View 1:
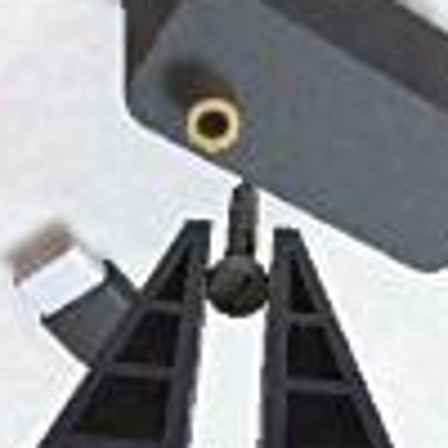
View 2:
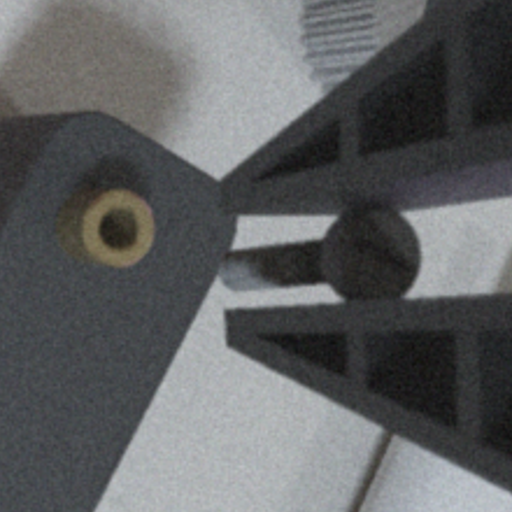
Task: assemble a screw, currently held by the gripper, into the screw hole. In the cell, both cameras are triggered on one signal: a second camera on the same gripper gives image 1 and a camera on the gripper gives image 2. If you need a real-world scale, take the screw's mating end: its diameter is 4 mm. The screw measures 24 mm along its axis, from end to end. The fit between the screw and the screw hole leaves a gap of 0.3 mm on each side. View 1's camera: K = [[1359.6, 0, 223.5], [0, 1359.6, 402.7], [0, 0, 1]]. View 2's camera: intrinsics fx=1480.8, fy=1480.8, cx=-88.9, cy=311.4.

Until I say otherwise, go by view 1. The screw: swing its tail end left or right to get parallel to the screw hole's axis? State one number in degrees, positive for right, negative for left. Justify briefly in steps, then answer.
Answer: Tip at [245, 194]
20 mm back along its center line: [238, 277]
If it were straight, that would be at [259, 279]
The difference has a component of 20.2 px left
At about 8.35 px/mm, that's 20.2 / 8.35 = 2.4 mm
Its tail end leans asin(2.4 / 20) = 7° that way, so its tip points right
=> 7
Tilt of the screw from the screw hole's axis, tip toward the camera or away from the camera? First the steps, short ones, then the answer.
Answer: If it were straight, the screw would be seen about 31° from end-on
It's seen about 29° from end-on
Its tail end leans 31 - 29 = 2° toward the camera, so its tip points away from the camera
=> Away
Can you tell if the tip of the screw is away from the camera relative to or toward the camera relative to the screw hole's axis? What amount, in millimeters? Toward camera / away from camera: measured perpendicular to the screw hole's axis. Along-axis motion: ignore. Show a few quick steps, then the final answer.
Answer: View 1: tip at [245, 194], screw hole at [213, 125]
View 2: tip at [236, 270], screw hole at [120, 228]
Let g be the gap along the axis, d the offset away from view 1's camera, and s the offset to the right in view 1
s ≈ 3.1 mm
In view 1 it looks 9.4 mm out along the axis: 0.46 g + 0.89 d - 0.01 s = 9.4
In view 2 it looks 11.0 mm out along the axis: 0.4 g - 0.87 d + 0.28 s = 11.0
Solving: g = 22.8 mm, d = -1.2 mm
=> Toward, 1.2 mm
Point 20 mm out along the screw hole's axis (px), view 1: [222, 195]
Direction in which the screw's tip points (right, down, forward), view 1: [0.06, -0.62, 0.79]
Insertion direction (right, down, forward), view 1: [-0.07, -0.63, 0.78]
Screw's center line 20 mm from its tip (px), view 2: [356, 257]
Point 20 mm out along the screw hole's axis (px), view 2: [205, 239]
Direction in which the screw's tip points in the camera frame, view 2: [-0.27, 0.02, 0.96]
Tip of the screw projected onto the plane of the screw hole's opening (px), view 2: [135, 254]
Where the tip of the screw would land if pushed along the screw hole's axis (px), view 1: [233, 114]
